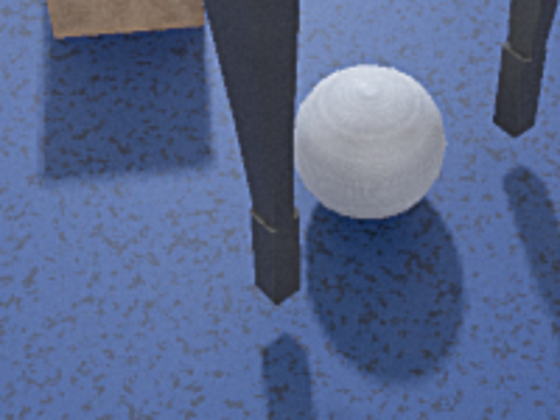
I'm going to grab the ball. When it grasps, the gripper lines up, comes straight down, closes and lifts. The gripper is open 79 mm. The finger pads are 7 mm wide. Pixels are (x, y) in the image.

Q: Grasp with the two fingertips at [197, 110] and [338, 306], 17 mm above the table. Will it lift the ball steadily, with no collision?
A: No
